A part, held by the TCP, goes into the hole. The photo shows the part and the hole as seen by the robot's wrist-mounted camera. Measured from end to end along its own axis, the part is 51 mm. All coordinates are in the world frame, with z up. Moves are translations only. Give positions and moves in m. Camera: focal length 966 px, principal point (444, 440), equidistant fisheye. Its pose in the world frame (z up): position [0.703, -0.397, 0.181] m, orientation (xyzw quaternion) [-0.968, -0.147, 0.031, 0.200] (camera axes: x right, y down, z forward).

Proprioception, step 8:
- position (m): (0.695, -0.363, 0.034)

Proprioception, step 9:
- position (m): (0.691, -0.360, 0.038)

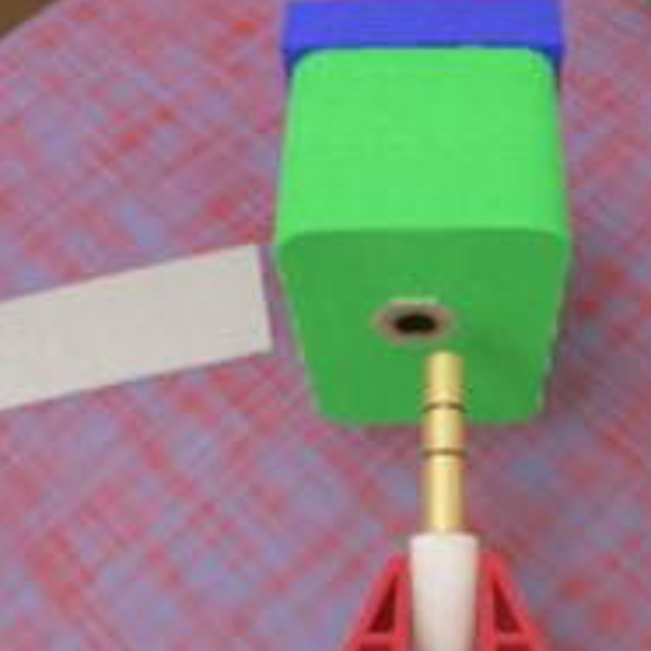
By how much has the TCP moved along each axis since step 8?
(-0.004, 0.003, 0.004)
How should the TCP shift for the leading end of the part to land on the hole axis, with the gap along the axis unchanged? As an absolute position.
(0.687, -0.361, 0.037)
